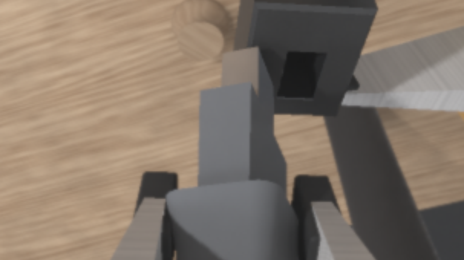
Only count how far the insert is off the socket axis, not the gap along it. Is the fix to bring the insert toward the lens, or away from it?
Away from the lens, 7.1 mm.
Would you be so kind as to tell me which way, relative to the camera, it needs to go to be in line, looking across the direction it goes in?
Away from the camera
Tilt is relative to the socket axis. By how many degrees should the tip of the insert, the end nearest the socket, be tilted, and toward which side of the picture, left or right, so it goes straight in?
5° to the left
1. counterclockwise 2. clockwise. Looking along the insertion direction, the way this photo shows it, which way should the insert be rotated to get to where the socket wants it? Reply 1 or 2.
2
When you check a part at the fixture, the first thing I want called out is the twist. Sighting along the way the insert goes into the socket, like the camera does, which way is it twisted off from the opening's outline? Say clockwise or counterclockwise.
counterclockwise
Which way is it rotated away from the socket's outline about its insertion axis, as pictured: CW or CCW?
CCW
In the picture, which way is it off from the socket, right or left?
left
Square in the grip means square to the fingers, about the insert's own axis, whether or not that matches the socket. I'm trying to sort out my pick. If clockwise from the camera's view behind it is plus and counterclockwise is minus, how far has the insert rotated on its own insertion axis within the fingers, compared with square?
-20°
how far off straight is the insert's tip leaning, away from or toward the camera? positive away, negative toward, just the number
-6°
